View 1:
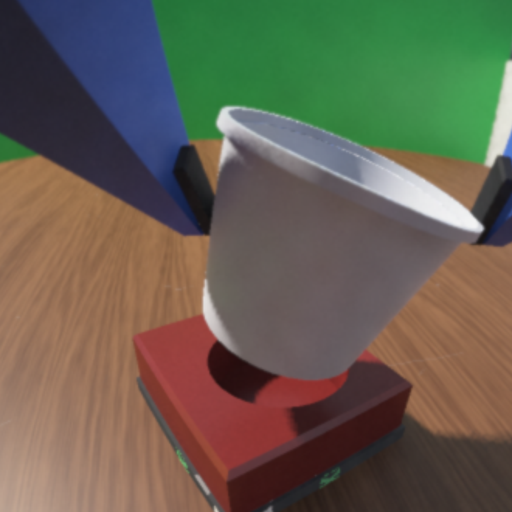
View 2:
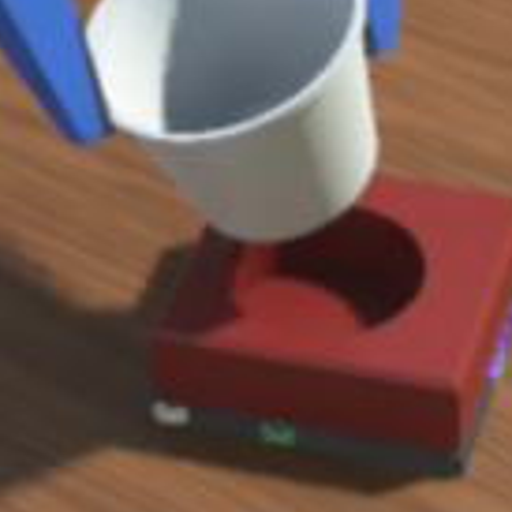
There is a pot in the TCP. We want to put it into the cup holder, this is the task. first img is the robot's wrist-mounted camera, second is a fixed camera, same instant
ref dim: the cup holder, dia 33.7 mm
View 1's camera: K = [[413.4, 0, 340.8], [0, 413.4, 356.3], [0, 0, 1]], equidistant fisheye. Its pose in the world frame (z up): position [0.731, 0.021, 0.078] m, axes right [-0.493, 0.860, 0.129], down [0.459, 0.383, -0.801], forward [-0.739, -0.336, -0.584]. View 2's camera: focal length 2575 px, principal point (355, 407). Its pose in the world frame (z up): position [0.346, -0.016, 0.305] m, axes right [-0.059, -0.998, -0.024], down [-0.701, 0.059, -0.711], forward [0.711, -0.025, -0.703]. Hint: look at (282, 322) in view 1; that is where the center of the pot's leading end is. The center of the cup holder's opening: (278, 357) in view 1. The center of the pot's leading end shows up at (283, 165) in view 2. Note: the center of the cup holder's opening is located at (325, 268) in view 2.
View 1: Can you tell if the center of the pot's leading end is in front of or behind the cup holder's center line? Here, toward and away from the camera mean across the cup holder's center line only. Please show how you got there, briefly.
View 1: leading end at (282, 322), cup holder at (278, 357)
View 2: leading end at (283, 165), cup holder at (325, 268)
Let g be the gap along the axis, d the offset away from view 1's camera, and s the offset to the right in view 1
s ≈ 0.3 mm
In view 1 it looks 6.9 mm out along the axis: 0.8 g + 0.6 d = 6.9
In view 2 it looks 17.3 mm out along the axis: 0.75 g - 0.53 d - 0.39 s = 17.3
Solving: g = 16.1 mm, d = -10.0 mm
Final answer: in front

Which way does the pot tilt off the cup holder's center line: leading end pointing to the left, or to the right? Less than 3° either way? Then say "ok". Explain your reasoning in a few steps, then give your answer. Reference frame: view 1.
Leading end at (282, 322)
30 mm back along its center line: (347, 179)
If it were straight, that would be at (294, 166)
The difference has a component of 54.4 px to the right
At about 6.17 px/mm, that's 54.4 / 6.17 = 8.8 mm
Its upper end leans asin(8.8 / 30) = 17° that way, so its leading end points to the left
Final answer: left
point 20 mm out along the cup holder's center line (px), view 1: (283, 281)
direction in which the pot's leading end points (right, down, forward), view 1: [-0.42, 0.74, 0.53]
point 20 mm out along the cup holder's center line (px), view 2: (321, 176)
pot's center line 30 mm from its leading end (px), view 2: (227, 43)
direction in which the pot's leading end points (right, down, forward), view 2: [0.27, 0.56, 0.78]
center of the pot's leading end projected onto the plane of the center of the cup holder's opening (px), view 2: (288, 239)
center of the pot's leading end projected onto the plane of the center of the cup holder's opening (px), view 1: (278, 385)
